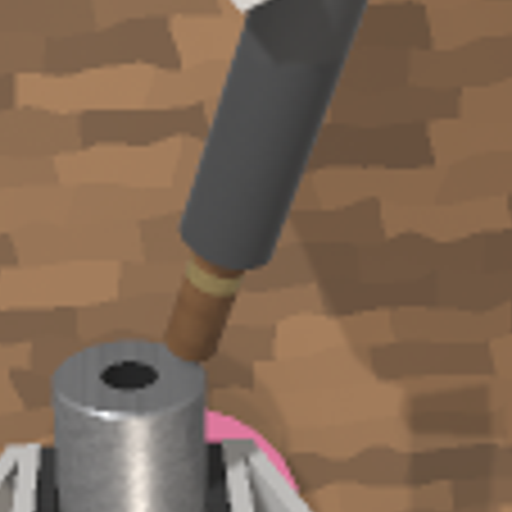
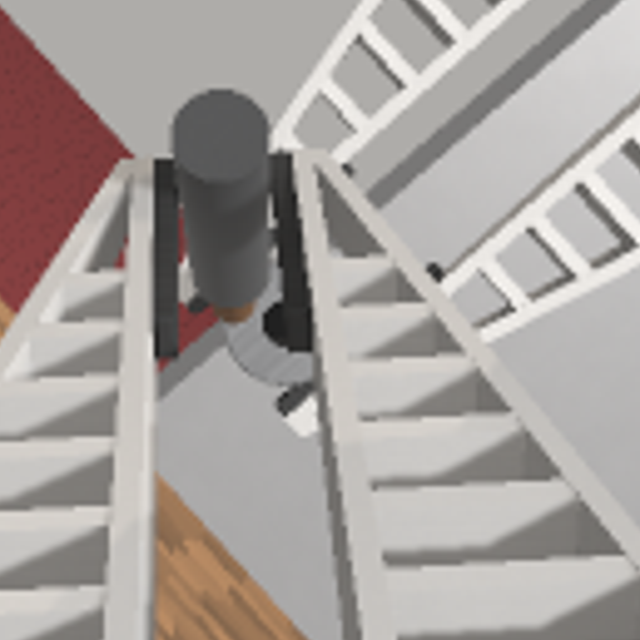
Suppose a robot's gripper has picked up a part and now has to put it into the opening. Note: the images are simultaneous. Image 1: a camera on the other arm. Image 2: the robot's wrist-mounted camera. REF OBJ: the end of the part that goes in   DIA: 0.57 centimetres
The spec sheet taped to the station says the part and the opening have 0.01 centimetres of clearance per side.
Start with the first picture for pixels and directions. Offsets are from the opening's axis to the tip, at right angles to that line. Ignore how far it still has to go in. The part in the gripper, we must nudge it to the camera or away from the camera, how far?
To the camera, 3 mm.
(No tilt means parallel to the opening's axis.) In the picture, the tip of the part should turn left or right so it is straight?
right
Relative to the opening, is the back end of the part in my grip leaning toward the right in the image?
Yes
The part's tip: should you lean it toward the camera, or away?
toward
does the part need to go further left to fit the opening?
yes
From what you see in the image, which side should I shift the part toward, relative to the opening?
The left
